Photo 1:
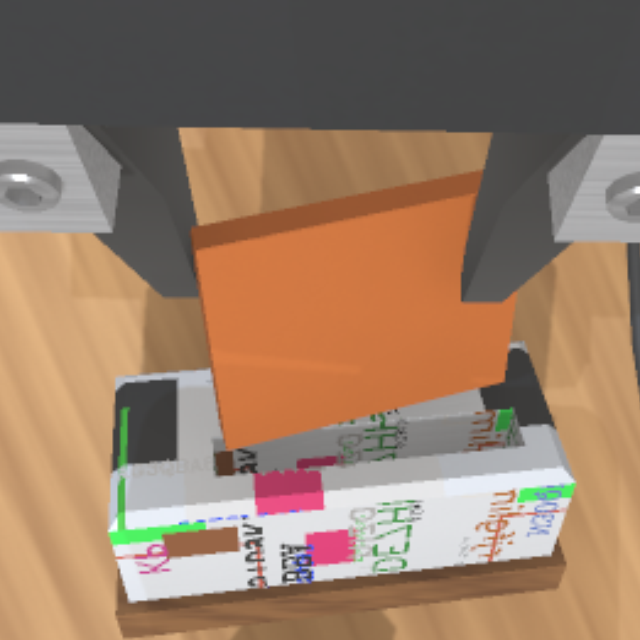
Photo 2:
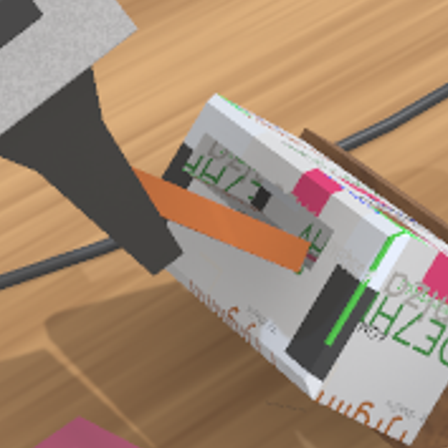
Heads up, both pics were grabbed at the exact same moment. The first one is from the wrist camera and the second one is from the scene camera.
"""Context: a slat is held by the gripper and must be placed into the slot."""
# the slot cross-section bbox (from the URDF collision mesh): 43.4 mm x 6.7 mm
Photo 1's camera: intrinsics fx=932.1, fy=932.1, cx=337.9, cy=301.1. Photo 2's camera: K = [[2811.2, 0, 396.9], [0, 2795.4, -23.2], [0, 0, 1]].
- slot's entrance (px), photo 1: (368, 441)
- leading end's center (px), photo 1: (364, 404)
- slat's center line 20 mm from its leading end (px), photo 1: (364, 301)
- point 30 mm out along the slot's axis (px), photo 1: (379, 288)
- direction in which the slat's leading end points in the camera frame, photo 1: [0.02, 0.74, 0.67]
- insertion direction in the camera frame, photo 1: [-0.02, 0.71, 0.71]
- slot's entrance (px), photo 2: (255, 198)
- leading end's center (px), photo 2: (229, 227)
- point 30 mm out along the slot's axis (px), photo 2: (101, 118)
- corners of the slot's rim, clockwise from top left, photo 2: (205, 131), (334, 230), (310, 270), (183, 168)
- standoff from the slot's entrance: 1 mm
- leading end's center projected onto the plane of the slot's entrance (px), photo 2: (234, 230)
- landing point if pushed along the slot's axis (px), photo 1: (364, 409)

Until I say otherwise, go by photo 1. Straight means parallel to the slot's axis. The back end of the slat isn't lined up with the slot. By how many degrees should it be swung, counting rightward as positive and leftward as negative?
+2°

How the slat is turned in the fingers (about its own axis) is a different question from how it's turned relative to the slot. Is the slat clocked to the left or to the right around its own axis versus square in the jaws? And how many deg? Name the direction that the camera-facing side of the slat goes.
18 deg right

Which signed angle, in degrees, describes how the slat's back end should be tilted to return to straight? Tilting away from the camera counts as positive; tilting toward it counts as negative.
-3°

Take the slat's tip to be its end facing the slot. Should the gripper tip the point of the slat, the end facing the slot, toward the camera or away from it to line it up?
Away from it

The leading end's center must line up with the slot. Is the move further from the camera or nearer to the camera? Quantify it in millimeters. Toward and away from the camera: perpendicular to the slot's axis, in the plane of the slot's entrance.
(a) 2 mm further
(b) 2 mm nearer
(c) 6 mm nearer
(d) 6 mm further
c

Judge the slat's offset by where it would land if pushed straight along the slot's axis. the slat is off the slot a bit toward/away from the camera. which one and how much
away, 6 mm

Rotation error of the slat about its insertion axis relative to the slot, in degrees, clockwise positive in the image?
-10

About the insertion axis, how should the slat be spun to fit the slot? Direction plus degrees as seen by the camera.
CW 10°

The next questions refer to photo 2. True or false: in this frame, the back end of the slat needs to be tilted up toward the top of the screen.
True
